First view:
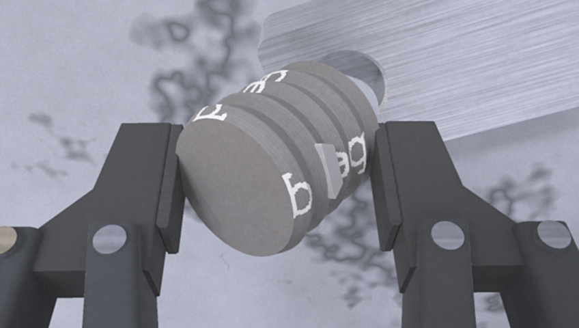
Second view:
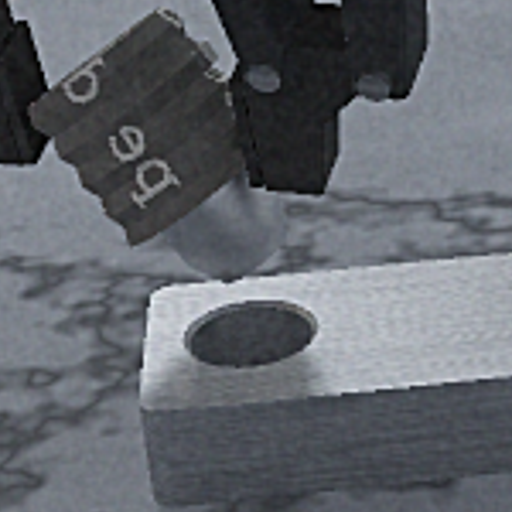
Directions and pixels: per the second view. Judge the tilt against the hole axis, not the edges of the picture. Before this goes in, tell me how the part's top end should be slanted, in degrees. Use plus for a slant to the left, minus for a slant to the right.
-31°
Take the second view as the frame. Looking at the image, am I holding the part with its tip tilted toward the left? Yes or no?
No
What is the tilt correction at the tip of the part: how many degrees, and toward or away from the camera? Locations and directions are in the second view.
16° away from the camera
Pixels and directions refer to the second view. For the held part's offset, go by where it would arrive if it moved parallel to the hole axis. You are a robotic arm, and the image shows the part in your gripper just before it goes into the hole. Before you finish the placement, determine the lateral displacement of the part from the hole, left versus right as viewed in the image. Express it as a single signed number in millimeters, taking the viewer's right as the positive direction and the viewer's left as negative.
+2.1 mm
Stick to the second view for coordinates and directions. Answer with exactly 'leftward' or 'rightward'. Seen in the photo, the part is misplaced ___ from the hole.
rightward
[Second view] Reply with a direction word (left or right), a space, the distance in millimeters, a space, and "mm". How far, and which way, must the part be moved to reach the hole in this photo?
left 2.1 mm
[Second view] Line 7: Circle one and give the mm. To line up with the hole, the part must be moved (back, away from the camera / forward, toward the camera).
Forward, toward the camera, 2.2 mm
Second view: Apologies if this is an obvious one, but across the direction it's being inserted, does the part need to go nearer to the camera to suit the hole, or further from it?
nearer
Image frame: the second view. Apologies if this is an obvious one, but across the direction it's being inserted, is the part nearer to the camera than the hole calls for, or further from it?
further
